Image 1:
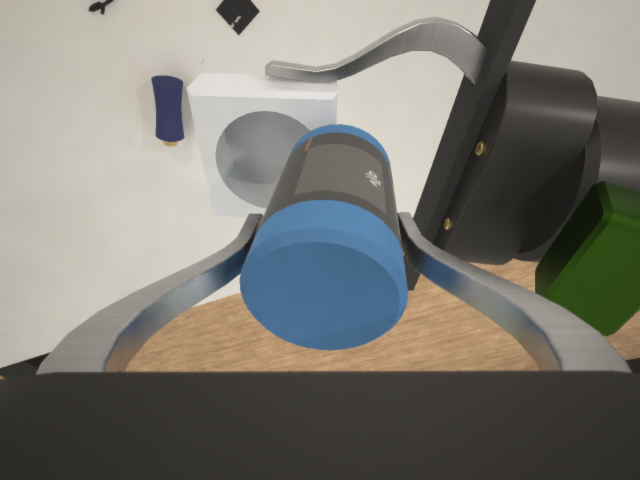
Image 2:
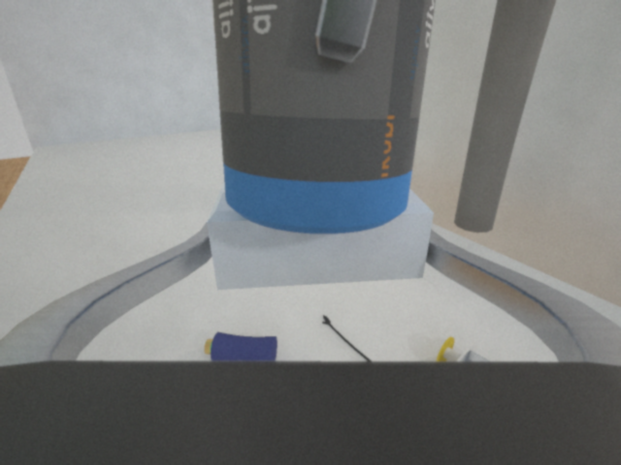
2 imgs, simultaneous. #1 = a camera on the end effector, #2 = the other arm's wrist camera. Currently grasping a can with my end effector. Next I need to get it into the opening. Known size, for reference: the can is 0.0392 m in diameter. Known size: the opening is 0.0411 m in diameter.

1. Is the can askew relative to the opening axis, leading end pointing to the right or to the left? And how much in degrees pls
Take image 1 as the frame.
5° right
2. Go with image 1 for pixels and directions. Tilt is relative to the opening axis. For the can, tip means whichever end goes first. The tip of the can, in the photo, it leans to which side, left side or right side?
right
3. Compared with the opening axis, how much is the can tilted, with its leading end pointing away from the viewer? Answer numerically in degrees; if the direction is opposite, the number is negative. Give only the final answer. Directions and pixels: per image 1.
2
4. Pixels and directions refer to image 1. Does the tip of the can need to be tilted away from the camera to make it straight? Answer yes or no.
no
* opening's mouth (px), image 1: [270, 164]
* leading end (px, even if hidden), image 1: [338, 173]
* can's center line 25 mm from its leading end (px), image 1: [333, 208]
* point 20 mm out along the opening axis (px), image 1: [262, 193]
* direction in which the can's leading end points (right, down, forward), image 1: [0.09, -0.59, 0.81]
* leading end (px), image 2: [316, 204]
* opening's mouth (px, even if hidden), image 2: [313, 177]
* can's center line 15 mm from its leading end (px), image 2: [318, 135]
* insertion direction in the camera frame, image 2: [0.00, 0.90, 0.44]
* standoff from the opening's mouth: 2 mm
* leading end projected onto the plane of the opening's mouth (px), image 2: [316, 213]
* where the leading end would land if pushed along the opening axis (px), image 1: [338, 170]
